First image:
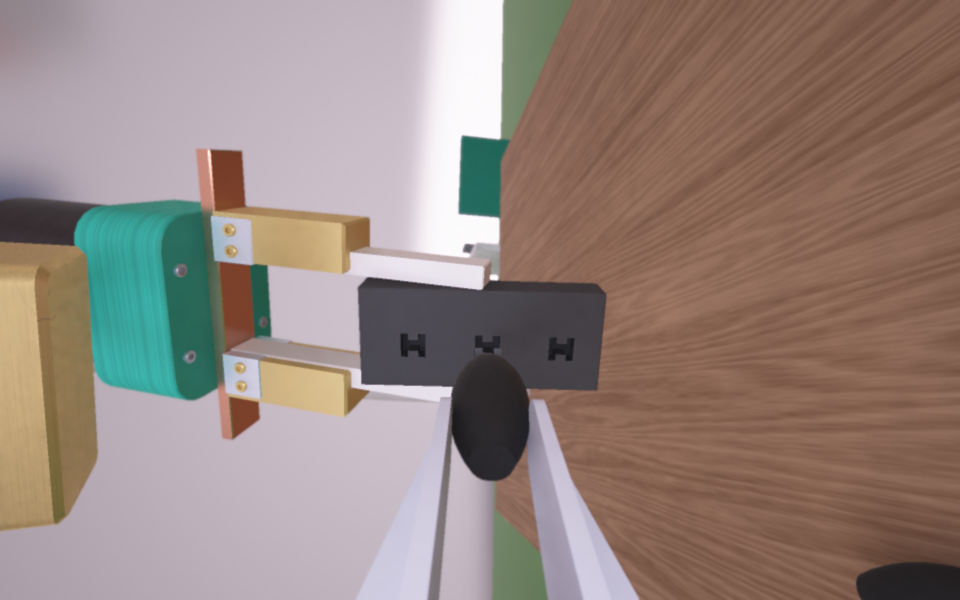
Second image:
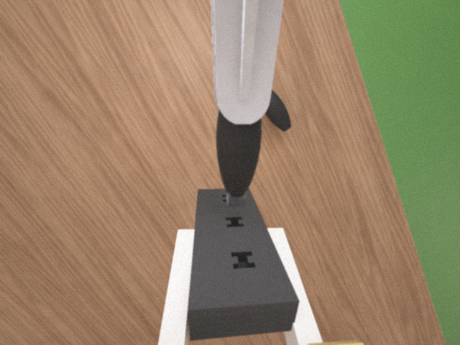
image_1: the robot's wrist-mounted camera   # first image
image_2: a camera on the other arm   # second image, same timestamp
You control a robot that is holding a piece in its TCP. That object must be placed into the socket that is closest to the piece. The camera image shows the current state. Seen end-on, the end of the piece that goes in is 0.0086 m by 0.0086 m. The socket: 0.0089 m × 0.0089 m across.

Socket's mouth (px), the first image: (487,347)
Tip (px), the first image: (487,359)
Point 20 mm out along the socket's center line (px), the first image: (488,370)
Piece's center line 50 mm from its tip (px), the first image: (490,441)
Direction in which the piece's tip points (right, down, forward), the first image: [0.01, -0.26, 0.96]
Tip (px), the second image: (235,202)
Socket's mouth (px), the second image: (234,221)
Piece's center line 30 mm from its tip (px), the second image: (238,144)
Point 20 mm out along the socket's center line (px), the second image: (236,187)
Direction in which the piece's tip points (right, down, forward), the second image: [-0.03, 0.92, 0.38]
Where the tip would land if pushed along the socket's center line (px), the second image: (234,221)
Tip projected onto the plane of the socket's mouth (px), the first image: (487,347)
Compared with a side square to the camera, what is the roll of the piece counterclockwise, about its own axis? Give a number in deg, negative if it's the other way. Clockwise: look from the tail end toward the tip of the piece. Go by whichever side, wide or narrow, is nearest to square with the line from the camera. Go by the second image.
+9
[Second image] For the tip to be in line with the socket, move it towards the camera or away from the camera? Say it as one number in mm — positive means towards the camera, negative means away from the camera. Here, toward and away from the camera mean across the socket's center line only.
0
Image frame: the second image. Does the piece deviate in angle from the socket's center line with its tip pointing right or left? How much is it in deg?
0°
